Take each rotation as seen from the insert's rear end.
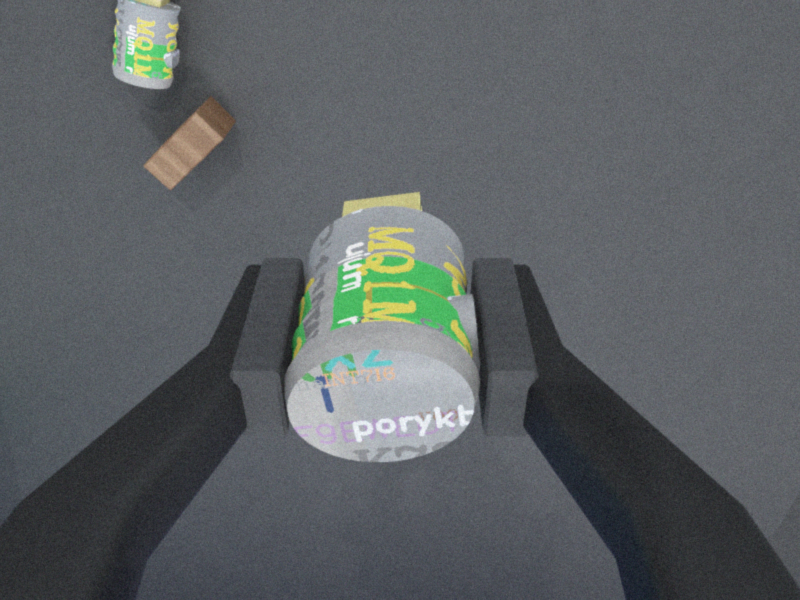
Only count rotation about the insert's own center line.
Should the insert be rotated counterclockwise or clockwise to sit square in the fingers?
Clockwise

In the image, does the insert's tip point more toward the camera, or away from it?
Away

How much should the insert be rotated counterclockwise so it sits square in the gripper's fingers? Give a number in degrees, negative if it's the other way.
-8
